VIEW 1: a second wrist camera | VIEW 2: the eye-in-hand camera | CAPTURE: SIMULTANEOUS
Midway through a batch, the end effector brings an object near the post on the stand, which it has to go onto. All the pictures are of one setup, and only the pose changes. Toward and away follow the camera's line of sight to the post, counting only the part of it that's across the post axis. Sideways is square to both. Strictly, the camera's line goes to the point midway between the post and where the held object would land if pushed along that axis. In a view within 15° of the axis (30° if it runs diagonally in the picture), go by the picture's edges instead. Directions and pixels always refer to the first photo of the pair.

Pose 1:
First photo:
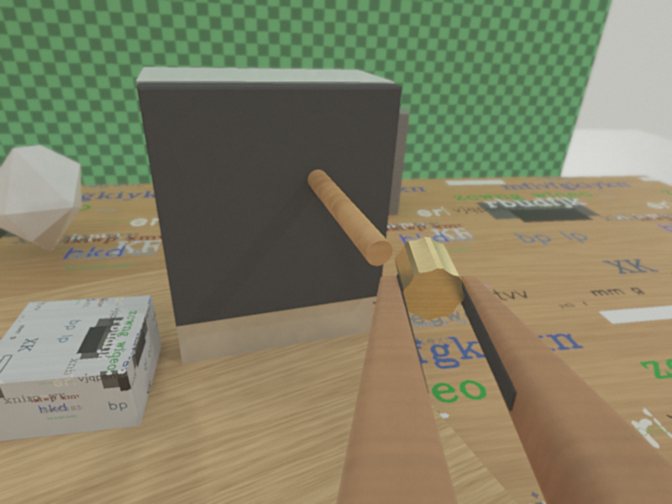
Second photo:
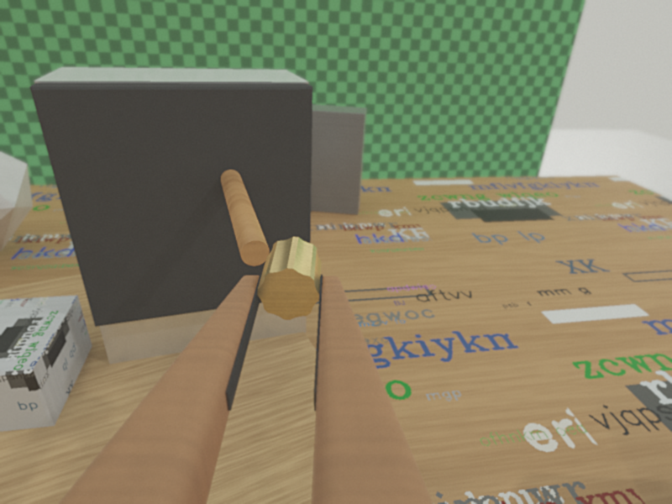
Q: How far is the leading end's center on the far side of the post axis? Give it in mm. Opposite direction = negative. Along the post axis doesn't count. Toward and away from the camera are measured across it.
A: +6.7
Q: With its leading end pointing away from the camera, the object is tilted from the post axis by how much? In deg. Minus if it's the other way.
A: +12.2

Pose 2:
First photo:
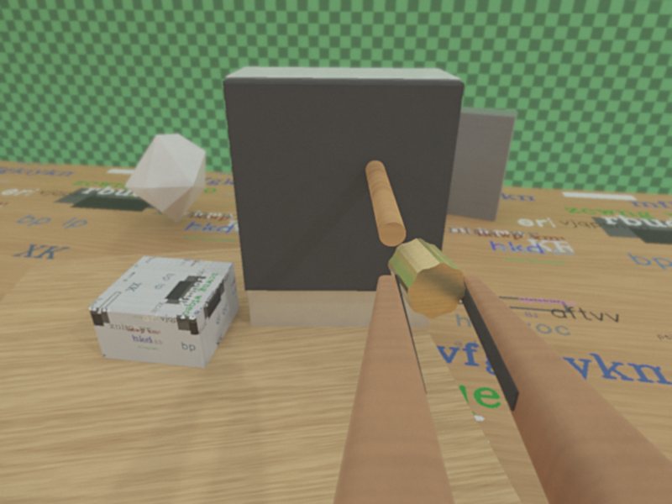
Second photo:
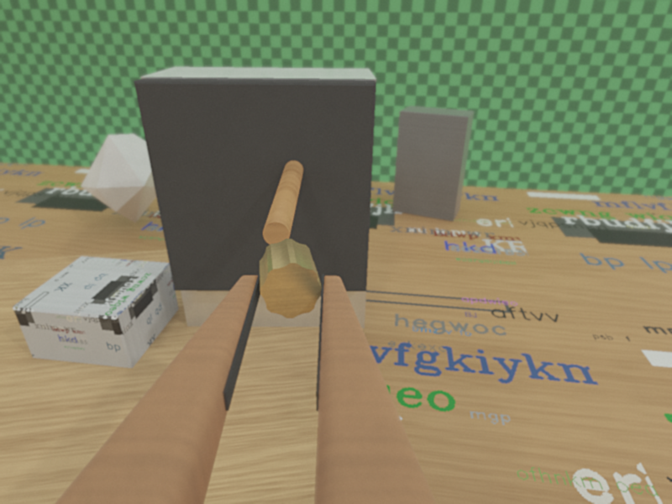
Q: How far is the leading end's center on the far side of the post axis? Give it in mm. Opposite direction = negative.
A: +3.8
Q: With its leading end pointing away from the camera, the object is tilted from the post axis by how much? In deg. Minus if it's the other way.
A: +2.3

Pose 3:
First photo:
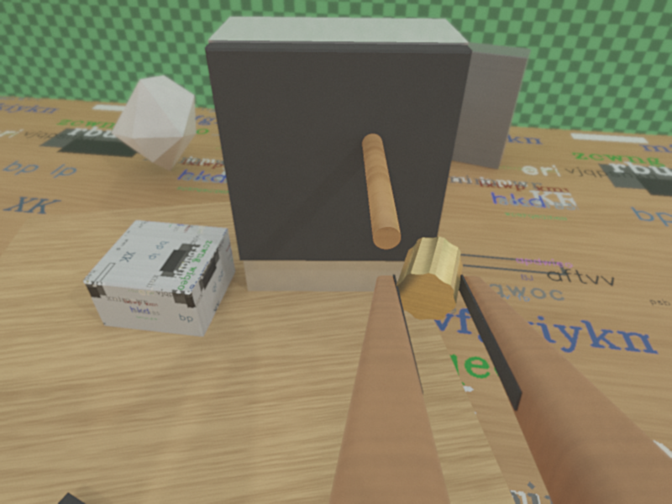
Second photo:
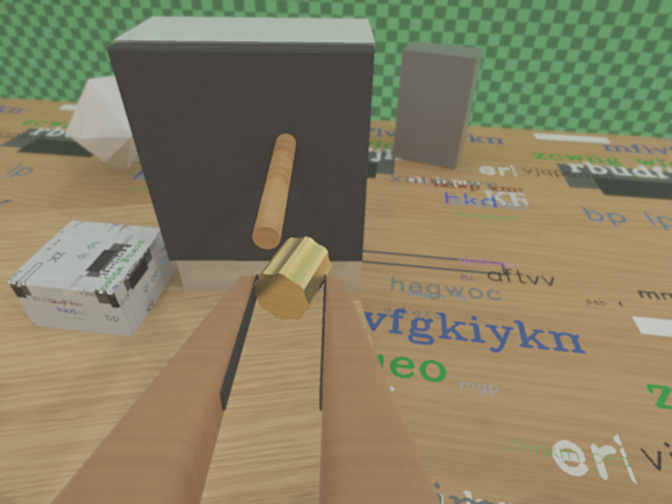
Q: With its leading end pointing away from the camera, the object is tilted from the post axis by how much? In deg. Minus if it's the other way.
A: +8.9

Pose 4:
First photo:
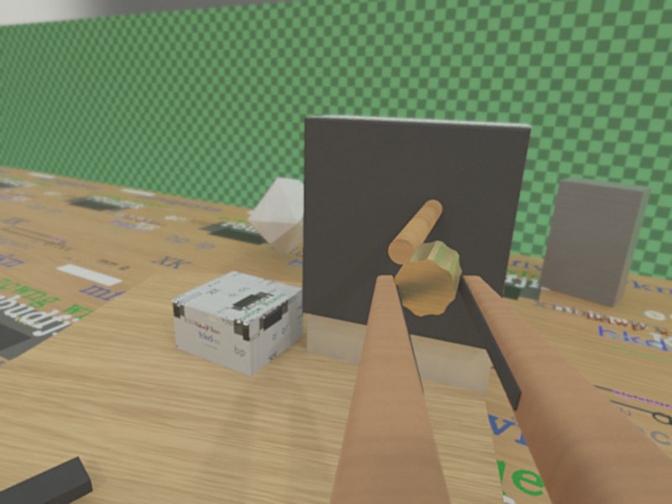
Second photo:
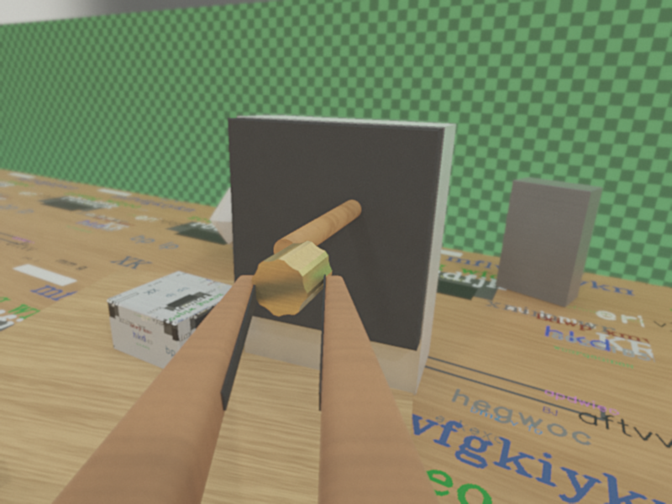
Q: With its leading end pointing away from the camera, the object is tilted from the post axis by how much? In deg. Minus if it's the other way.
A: +0.3

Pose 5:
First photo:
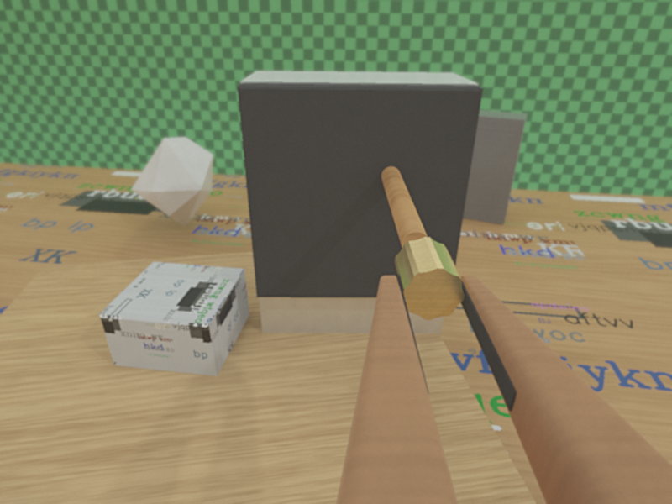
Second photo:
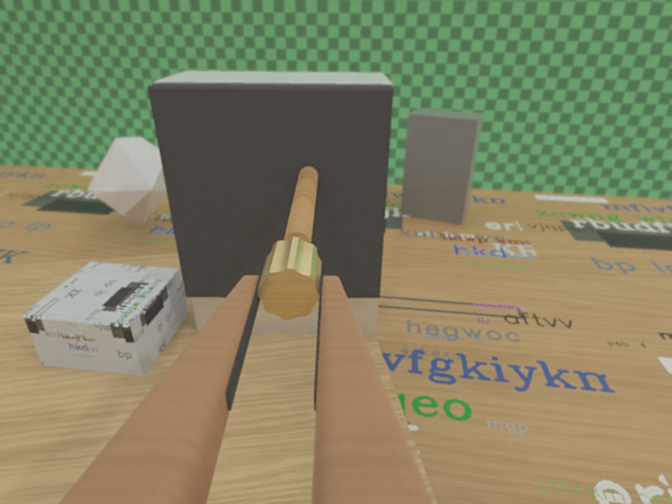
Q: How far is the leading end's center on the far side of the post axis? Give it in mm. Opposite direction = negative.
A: 0.0
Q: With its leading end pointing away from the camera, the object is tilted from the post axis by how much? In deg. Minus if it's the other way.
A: 0.0

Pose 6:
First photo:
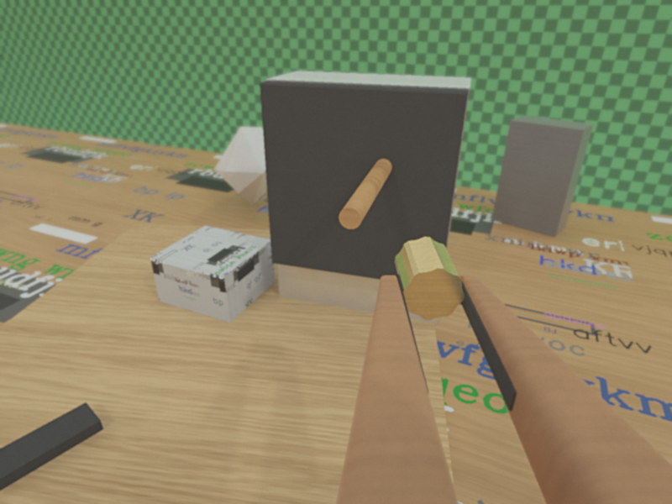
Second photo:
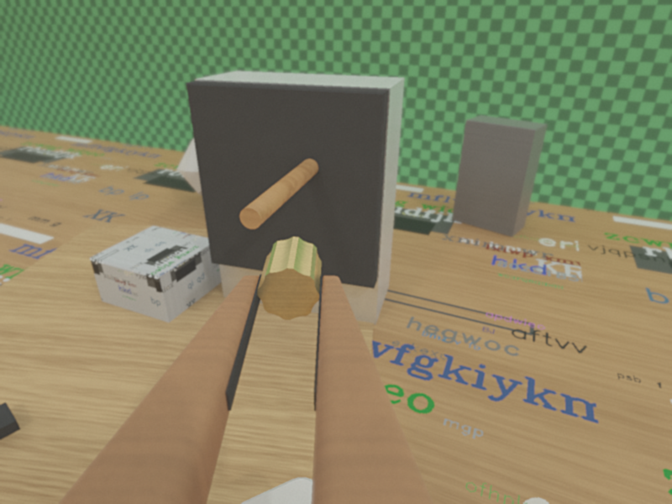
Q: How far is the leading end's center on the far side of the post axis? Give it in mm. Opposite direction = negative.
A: -12.3
